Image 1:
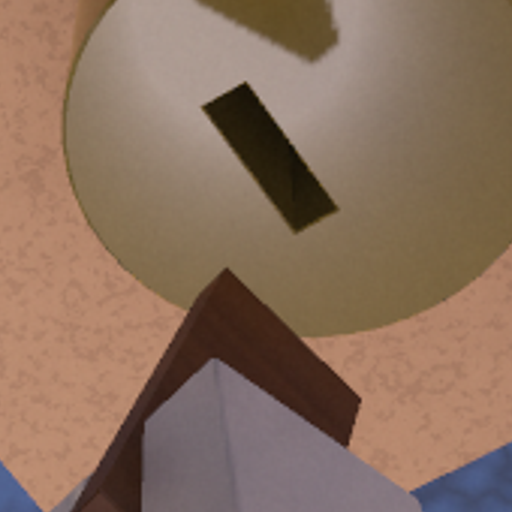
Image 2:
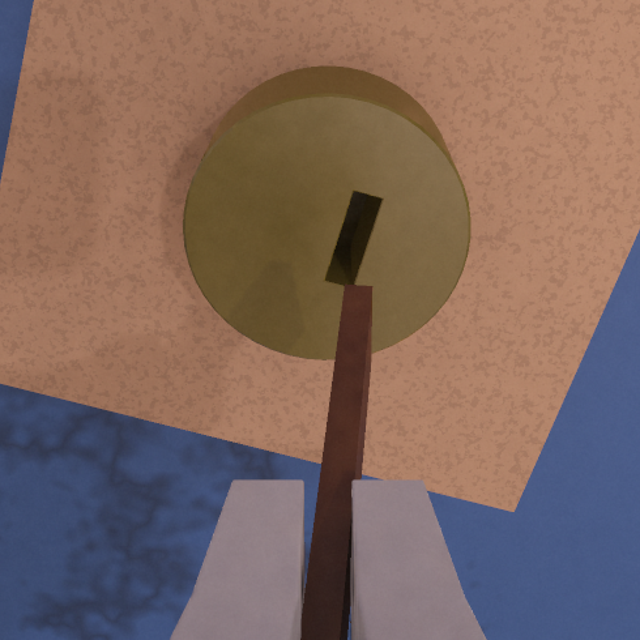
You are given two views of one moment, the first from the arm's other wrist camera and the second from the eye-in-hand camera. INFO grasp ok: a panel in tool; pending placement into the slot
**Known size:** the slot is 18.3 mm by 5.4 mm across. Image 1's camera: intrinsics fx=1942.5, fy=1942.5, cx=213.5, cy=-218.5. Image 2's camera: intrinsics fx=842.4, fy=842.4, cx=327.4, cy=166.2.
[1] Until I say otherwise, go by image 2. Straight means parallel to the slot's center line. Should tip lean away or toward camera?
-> away
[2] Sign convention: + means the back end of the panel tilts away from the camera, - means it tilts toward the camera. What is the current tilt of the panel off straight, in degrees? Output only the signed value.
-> +19
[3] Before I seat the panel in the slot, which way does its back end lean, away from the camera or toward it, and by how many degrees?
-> Away from the camera, by 19 degrees.
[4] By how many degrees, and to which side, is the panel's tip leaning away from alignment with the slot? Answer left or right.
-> 7 degrees, right
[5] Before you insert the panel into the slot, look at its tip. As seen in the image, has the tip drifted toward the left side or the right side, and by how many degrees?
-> The right side, 7 degrees
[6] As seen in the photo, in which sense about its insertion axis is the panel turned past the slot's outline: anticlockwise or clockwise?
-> anticlockwise
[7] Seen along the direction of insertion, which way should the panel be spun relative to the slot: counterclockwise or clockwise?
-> It should be spun clockwise.
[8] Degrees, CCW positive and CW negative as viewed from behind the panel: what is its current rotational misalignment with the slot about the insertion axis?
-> 16°
